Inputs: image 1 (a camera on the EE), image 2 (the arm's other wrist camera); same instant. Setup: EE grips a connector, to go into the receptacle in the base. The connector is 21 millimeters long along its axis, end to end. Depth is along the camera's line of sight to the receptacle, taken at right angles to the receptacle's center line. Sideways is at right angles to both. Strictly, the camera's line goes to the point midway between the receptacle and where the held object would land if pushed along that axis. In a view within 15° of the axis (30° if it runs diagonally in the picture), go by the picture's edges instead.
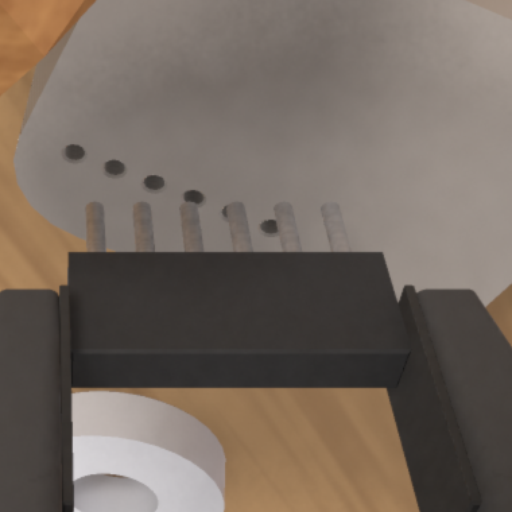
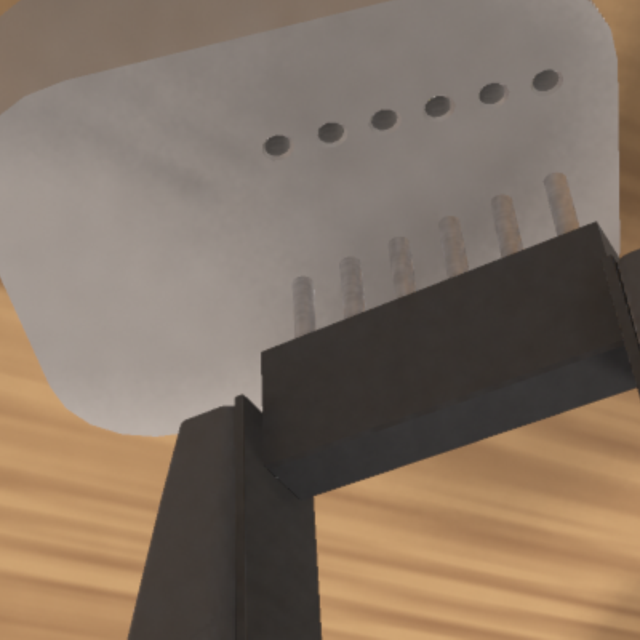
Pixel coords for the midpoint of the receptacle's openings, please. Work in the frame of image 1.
(173,191)
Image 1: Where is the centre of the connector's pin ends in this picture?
(212,208)
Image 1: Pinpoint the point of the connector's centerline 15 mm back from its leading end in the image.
(229,319)
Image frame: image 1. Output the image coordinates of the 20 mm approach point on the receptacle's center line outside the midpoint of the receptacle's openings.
(162,326)
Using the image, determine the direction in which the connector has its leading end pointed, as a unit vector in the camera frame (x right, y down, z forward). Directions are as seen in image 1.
[0.00, -0.68, 0.73]
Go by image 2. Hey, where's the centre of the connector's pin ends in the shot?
(423,233)
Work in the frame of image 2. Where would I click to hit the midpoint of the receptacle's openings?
(412,115)
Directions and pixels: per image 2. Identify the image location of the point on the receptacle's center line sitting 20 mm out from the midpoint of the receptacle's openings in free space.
(470,264)
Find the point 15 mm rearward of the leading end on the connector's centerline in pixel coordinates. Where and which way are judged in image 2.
(444,365)
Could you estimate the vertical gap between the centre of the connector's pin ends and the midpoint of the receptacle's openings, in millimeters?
8.1
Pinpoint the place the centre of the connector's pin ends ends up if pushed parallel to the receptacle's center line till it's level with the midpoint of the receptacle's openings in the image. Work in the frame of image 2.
(403,177)
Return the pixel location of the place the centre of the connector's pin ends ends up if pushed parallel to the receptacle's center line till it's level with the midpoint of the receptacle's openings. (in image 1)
(214,156)
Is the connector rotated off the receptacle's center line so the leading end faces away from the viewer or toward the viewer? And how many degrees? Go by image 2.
1° toward
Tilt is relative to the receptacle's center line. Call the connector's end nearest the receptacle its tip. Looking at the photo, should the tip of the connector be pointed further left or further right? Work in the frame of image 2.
It should be pointed further left.
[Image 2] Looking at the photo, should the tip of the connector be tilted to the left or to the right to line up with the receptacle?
To the left.
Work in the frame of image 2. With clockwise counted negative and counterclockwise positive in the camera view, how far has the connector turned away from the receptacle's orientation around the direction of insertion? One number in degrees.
+21°
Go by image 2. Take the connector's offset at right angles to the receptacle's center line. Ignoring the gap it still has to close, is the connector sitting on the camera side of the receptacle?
No
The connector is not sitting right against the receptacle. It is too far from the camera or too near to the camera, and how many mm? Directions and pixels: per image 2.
Too far from the camera, by 6.9 mm.
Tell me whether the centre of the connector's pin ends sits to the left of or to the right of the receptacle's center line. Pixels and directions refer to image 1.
Right
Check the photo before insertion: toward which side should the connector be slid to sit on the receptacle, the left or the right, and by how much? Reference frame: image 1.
The left, 4.4 mm
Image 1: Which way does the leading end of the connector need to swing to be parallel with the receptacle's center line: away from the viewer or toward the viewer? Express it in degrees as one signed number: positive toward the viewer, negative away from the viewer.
-1
